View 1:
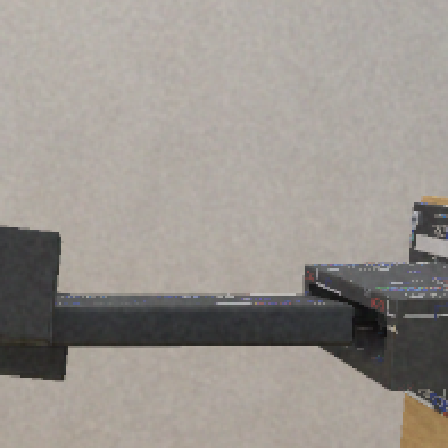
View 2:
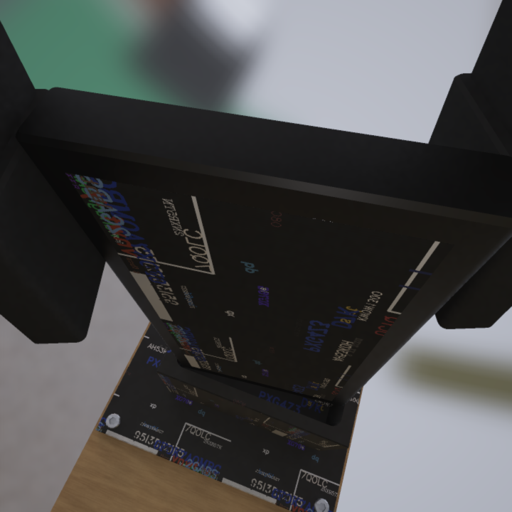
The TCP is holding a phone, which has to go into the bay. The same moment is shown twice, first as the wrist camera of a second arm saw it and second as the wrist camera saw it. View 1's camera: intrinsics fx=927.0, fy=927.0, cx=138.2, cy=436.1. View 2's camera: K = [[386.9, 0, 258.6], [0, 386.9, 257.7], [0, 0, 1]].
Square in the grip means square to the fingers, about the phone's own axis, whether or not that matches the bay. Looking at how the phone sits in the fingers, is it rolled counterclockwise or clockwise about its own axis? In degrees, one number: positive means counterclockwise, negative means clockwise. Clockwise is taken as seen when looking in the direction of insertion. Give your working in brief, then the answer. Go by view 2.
Across its leading end, its midline runs from (187, 353) to (344, 391)
Square in the fingers, that would run from (182, 374) to (344, 369)
So it's rolled about 16° clockwise
Final answer: -16
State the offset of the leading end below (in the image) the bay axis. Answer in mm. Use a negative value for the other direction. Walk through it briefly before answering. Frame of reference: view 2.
Leading end at (263, 371), bay at (261, 377)
Gap along the axis ≈ 3.8 mm
Pushed straight in, it lands at (262, 374)
Its miss has a component of 2.9 px up in the image
Scale that way ≈ 2.93 px/mm
Offset = 2.9 / 2.93 = 1.0 mm
Final answer: -1.0
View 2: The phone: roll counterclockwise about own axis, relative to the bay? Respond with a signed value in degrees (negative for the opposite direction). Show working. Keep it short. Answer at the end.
Across its leading end, its midline runs from (187, 353) to (344, 391)
Matched to the bay, that would run from (190, 345) to (343, 400)
So it's rolled about 6° counterclockwise
Final answer: 6
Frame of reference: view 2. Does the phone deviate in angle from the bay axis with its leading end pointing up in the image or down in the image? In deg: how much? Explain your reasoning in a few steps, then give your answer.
Leading end at (263, 371)
50 mm back along its center line: (261, 318)
If it were straight, that would be at (286, 327)
The difference has a component of 9.3 px up in the image
At about 4.21 px/mm, that's 9.3 / 4.21 = 2.2 mm
Its tail end leans asin(2.2 / 50) = 3° that way, so its leading end points down in the image
Final answer: 3° down
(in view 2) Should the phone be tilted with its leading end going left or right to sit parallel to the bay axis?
Left
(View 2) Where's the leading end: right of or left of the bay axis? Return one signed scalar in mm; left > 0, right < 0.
-0.4
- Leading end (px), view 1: (328, 317)
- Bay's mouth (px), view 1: (341, 320)
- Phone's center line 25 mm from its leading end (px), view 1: (238, 317)
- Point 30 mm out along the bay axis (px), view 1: (235, 323)
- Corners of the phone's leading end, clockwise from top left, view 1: (308, 296), (355, 308), (353, 342), (307, 324)
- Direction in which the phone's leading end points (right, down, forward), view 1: [1.00, -0.01, 0.03]
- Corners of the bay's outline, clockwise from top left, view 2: (190, 329), (348, 389), (339, 429), (173, 364)
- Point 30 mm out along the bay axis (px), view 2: (271, 356)
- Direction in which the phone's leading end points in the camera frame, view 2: [0.02, 0.50, 0.86]
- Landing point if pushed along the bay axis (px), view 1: (342, 316)
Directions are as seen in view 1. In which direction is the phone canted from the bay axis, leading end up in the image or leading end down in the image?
Down
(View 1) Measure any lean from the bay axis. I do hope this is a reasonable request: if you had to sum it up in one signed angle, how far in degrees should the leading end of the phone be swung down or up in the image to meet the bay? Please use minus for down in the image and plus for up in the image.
+2°
